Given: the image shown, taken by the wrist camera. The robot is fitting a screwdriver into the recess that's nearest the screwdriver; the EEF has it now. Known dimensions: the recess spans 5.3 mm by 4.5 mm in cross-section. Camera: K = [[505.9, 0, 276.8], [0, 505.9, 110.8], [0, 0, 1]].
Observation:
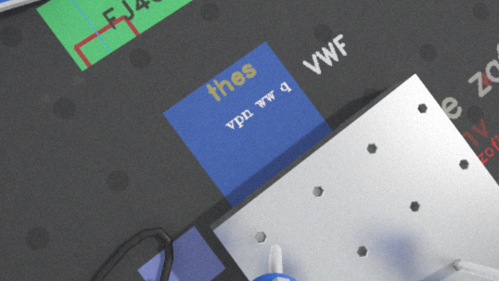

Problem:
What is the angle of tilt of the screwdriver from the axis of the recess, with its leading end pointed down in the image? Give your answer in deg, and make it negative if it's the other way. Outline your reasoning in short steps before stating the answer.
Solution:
Leading end at [275, 250]
30 mm back along its center line: [275, 274]
If it were straight, that would be at [291, 260]
The difference has a component of 13.9 px down in the image
At about 3.02 px/mm, that's 13.9 / 3.02 = 4.6 mm
Its rear end leans asin(4.6 / 30) = 9° that way, so its leading end points up in the image
Answer: -9
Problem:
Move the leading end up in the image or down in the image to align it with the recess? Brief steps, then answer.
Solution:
Leading end at [275, 250], recess at [261, 237]
Gap along the axis ≈ 29.9 mm
Pushed straight in, it lands at [263, 242]
Its miss has a component of 4.8 px down in the image
Scale that way ≈ 2.24 px/mm
Offset = 4.8 / 2.24 = 2.1 mm
Answer: up
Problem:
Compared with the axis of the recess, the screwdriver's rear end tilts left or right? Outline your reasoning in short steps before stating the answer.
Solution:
Leading end at [275, 250]
30 mm back along its center line: [275, 274]
If it were straight, that would be at [291, 260]
The difference has a component of 15.4 px left
At about 2.87 px/mm, that's 15.4 / 2.87 = 5.4 mm
Its rear end leans asin(5.4 / 30) = 10° that way, so its leading end points right
Answer: left
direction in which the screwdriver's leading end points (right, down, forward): [0.00, 0.00, 1.00]
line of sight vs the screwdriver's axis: 15 degrees
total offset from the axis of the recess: 2.5 mm
